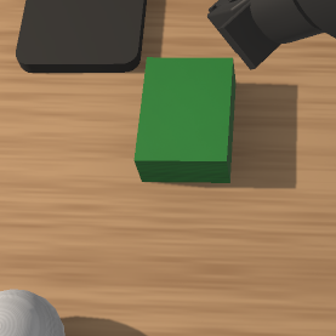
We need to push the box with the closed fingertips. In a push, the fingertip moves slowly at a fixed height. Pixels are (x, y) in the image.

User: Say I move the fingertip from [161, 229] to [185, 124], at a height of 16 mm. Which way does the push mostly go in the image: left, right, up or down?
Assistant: up

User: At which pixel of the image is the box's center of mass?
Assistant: [187, 119]

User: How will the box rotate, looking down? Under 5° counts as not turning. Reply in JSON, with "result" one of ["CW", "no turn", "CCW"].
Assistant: {"result": "no turn"}
